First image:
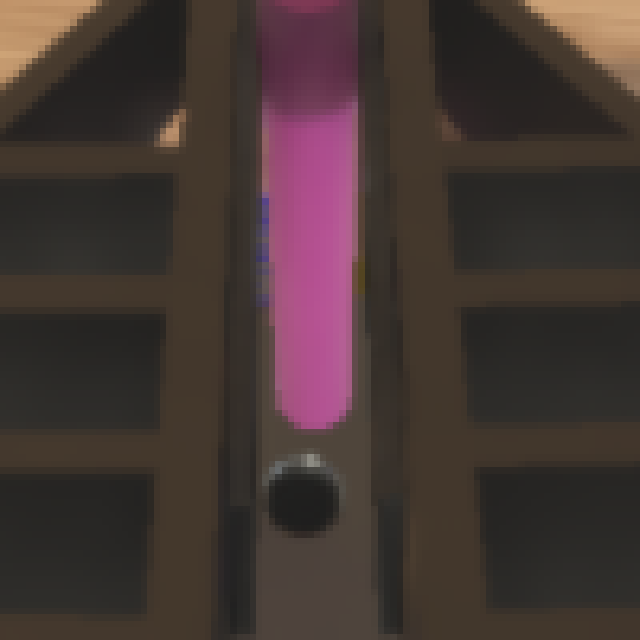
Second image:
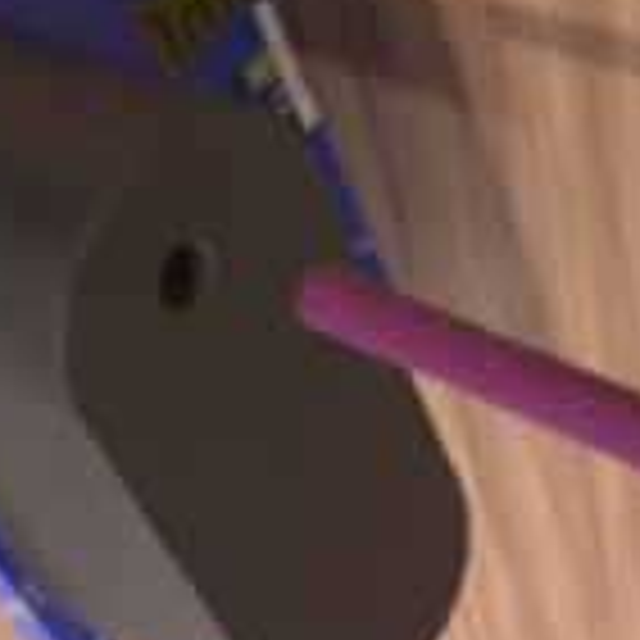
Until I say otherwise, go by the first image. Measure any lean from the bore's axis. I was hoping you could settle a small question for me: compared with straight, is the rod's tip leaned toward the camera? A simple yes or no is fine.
No

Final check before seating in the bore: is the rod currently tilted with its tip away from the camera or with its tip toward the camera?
It is tilted with its tip 3° away from the camera.

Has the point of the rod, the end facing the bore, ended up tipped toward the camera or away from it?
Away from it

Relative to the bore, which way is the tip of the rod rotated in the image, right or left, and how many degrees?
Right, 3 degrees

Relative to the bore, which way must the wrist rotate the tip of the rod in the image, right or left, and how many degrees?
Left, 3 degrees

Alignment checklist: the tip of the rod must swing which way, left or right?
left

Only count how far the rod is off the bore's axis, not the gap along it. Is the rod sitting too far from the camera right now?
Yes

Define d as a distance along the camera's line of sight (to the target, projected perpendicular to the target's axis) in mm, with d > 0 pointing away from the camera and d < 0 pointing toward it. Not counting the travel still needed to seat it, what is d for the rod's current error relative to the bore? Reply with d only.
2.5

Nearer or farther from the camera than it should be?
farther
